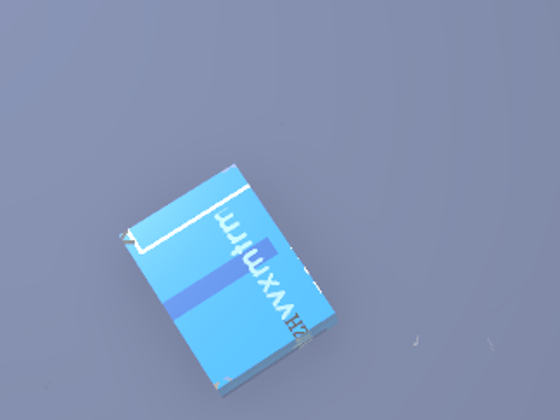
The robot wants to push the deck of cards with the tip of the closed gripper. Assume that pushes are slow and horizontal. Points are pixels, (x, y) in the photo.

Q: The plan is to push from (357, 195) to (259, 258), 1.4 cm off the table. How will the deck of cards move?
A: It slides along with almost no turn.
